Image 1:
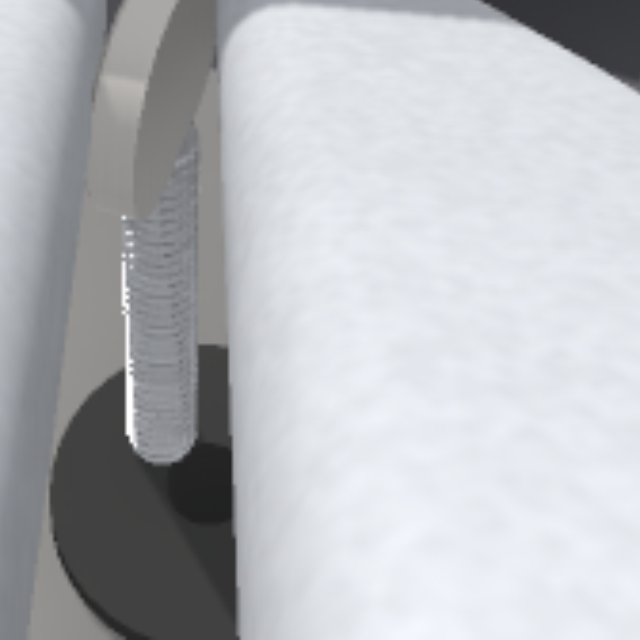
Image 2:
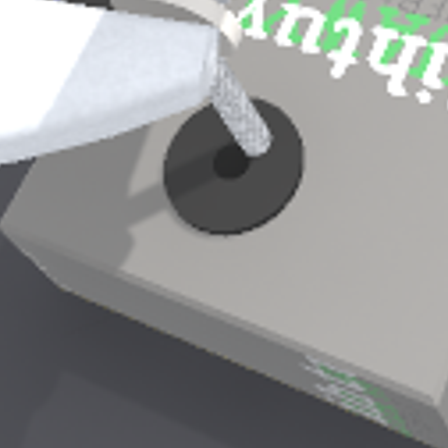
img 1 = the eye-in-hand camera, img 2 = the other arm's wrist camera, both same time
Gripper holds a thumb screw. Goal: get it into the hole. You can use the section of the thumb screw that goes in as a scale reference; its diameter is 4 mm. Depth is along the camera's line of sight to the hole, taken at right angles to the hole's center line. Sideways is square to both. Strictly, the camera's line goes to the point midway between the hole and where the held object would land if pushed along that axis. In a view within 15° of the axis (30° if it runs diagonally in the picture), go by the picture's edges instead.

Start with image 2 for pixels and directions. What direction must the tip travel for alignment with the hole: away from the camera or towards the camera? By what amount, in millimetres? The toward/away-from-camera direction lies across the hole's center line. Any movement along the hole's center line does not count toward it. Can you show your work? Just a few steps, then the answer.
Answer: Image 2: tip at (256, 141), hole at (231, 161)
Image 1: tip at (162, 434), hole at (208, 483)
Let g be the gap along the axis, d the offset away from image 2's camera, and s the offset to the right in image 2
s ≈ 3.9 mm
In image 2 it looks 0.3 mm out along the axis: 0.51 g + 0.86 d - 0.02 s = 0.3
In image 1 it looks 2.5 mm out along the axis: 0.52 g - 0.54 d + 0.66 s = 2.5
Solving: g = 0.2 mm, d = 0.3 mm
Answer: Towards, 0.3 mm
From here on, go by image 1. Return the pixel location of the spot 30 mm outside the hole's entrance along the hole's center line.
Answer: (212, 102)
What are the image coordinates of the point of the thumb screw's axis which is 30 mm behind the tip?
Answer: (159, 62)
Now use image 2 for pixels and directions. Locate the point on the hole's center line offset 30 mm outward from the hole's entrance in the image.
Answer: (151, 36)
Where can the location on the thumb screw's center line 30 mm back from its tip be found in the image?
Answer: (176, 15)
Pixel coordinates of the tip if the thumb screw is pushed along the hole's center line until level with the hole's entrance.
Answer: (257, 142)
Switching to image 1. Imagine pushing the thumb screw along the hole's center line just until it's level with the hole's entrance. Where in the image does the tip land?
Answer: (162, 435)
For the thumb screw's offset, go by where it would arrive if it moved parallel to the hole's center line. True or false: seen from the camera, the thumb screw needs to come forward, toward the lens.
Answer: True
